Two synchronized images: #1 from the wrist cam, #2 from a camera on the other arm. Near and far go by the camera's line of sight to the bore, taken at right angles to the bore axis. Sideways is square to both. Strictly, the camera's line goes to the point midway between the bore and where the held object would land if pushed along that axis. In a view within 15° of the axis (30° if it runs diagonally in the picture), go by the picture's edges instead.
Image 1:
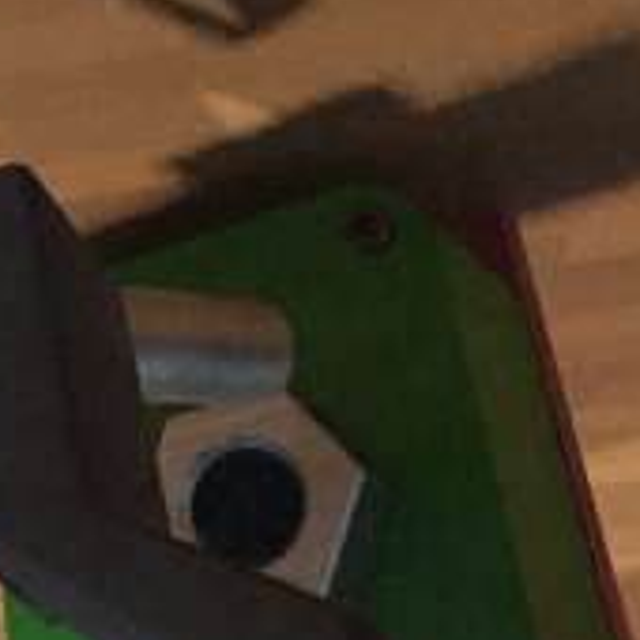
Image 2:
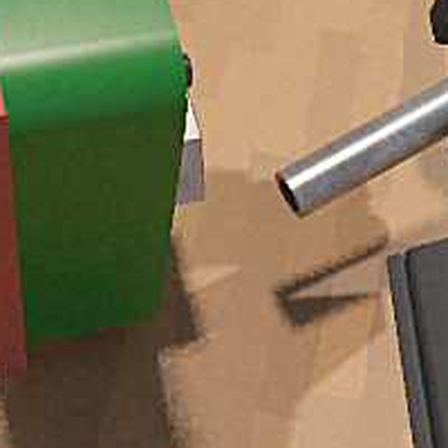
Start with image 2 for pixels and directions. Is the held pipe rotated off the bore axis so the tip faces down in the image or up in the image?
down
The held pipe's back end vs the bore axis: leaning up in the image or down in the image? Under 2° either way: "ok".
up
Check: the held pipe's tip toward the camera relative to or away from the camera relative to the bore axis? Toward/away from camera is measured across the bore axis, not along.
away
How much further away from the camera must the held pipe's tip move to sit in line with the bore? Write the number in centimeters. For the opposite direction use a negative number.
-0.14
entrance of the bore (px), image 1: [240, 503]
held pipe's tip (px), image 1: [249, 351]
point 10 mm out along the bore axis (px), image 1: [187, 476]
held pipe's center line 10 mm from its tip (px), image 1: [167, 346]
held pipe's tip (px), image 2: [288, 195]
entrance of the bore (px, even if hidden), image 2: [188, 140]
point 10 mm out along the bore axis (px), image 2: [248, 130]
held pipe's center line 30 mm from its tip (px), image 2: [444, 109]
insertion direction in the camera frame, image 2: [-0.98, 0.18, -0.11]
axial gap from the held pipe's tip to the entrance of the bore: 1.52 cm
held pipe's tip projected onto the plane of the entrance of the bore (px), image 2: [199, 211]
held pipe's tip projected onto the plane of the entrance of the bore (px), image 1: [326, 399]
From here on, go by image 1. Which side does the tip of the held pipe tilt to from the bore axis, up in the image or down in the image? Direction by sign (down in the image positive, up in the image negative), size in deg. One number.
-17.8
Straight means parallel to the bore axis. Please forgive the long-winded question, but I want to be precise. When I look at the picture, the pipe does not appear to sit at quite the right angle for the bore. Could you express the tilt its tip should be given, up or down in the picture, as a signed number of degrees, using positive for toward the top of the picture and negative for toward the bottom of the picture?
-17.8°
